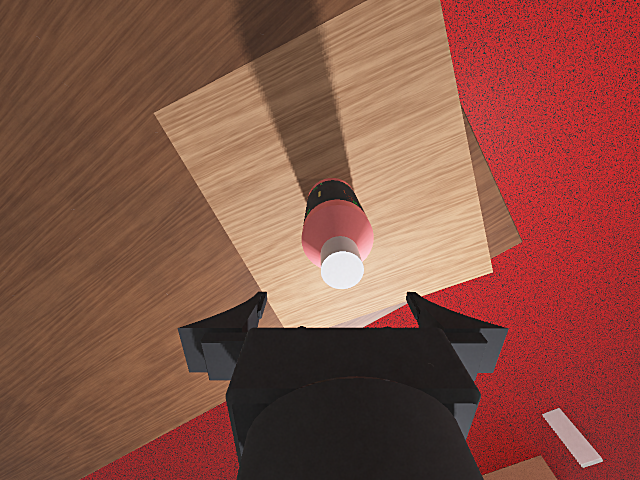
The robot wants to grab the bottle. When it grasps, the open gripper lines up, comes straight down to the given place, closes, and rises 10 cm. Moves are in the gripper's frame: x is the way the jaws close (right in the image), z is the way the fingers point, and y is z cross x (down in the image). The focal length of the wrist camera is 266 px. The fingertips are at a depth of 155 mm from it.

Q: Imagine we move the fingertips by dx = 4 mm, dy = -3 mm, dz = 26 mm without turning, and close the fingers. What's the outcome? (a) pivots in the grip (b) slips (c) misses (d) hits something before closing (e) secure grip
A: e

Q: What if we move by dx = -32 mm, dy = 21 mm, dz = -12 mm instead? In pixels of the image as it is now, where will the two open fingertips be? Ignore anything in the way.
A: [211, 338] and [352, 338]

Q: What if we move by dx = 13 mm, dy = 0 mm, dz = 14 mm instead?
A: [291, 282] and [420, 282]

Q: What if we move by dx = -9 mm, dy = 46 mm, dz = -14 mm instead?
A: [253, 373] and [388, 373]

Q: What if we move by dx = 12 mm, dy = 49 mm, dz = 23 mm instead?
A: [294, 332] and [404, 332]

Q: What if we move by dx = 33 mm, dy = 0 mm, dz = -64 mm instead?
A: [325, 398] and [548, 398]

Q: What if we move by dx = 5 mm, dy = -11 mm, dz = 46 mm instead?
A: [283, 245] and [395, 245]

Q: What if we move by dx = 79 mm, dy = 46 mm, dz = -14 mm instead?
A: [400, 372] and [534, 372]

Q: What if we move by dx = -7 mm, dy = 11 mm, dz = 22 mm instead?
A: [263, 289] and [383, 289]
